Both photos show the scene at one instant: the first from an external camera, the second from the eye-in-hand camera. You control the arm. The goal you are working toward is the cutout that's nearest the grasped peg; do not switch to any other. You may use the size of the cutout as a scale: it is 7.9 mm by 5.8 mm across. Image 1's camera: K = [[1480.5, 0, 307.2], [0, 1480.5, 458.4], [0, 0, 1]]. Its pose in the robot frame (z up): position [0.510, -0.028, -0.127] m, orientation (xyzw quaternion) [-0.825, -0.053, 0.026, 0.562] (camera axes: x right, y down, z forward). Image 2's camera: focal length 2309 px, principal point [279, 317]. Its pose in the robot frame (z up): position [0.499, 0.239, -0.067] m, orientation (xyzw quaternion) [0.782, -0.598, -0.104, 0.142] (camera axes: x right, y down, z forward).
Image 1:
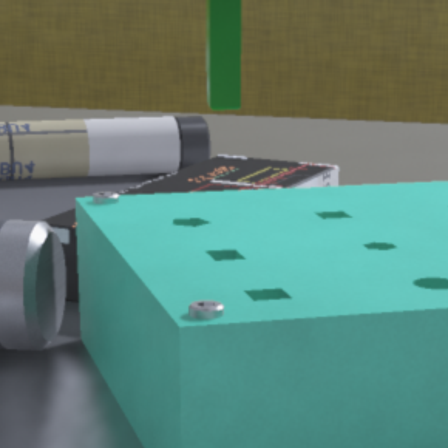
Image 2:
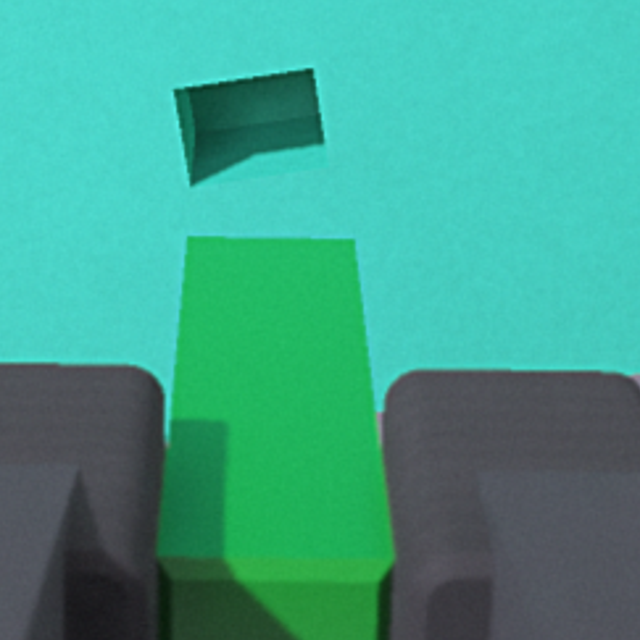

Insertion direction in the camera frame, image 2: [-0.01, -0.35, 0.94]
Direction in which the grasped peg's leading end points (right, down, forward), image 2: [-0.01, -0.35, 0.94]
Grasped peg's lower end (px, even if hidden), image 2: [269, 290]
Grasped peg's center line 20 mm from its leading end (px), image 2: [271, 472]
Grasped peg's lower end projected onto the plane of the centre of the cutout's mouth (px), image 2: [267, 132]
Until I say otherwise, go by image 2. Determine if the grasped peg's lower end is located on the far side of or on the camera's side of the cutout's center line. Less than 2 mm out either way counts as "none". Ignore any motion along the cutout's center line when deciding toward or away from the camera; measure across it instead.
none
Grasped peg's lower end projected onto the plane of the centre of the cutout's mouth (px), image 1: [224, 256]
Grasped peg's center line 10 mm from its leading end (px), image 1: [223, 47]
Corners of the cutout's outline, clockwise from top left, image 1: [204, 250], [235, 249], [246, 259], [214, 261]
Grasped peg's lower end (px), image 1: [223, 107]
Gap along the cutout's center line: 26.3 mm
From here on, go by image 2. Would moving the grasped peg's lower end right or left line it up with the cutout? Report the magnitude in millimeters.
0.9 mm left
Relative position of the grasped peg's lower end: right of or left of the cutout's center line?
Right
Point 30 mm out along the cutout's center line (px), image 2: [249, 313]
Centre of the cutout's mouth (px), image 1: [225, 255]
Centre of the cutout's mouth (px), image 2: [251, 128]
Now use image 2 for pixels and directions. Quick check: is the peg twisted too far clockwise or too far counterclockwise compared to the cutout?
clockwise
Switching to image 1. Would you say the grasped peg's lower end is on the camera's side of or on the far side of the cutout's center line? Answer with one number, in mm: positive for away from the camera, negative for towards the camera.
-0.9
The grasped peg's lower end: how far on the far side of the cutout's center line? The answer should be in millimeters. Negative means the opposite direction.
-0.9
